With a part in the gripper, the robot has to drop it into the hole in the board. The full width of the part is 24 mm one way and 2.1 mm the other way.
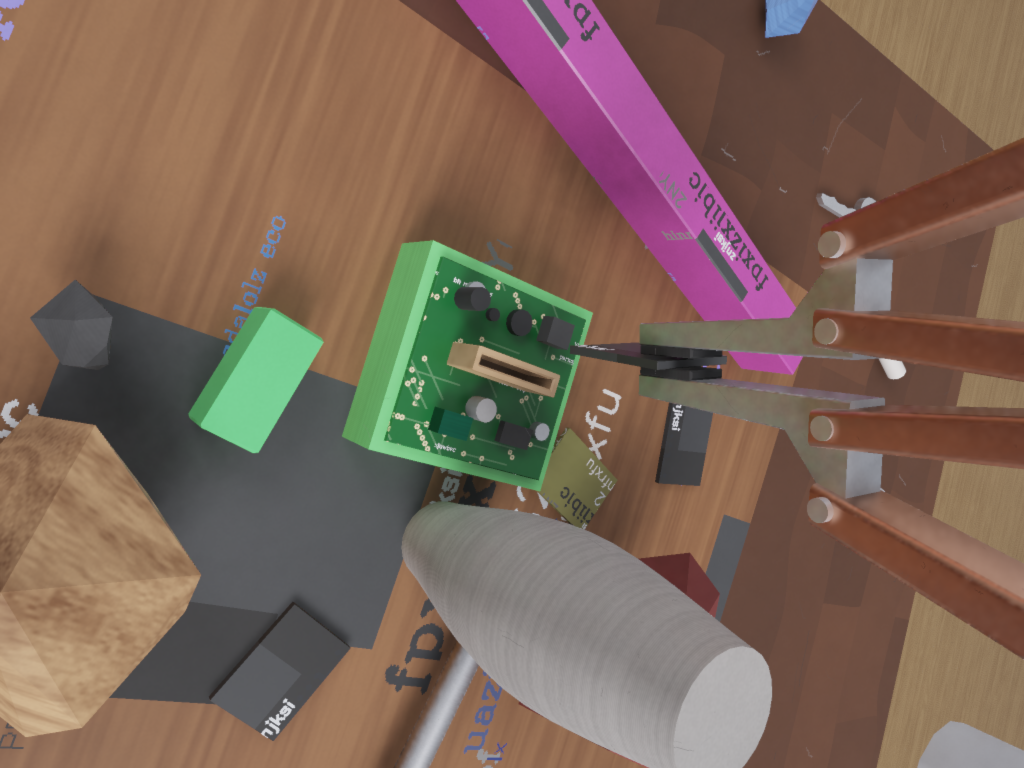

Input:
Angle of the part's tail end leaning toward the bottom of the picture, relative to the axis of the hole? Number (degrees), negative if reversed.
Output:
2

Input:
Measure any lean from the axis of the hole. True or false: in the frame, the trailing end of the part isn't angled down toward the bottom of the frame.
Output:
False

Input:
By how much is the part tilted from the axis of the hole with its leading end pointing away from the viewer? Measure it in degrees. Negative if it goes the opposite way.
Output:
-1

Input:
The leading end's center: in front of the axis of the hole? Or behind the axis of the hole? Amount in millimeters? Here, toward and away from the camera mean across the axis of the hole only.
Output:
19.2 mm behind

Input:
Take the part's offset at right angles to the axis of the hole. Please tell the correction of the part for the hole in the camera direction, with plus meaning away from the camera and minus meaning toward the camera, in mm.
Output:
-19.2 mm

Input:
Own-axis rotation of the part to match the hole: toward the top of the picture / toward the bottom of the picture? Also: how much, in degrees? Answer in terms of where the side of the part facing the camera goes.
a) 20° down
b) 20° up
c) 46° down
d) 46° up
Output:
b
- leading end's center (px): [603, 347]
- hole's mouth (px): [518, 372]
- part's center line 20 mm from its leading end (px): [657, 356]
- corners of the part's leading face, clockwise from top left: [569, 345], [636, 342], [635, 349], [569, 353]
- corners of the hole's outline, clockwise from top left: [483, 354], [553, 379], [550, 389], [479, 364]
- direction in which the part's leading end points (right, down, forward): [-0.56, -0.16, 0.81]
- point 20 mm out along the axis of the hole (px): [563, 380]
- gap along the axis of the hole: 11.2 mm
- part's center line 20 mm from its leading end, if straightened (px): [656, 353]
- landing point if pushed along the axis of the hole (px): [577, 344]
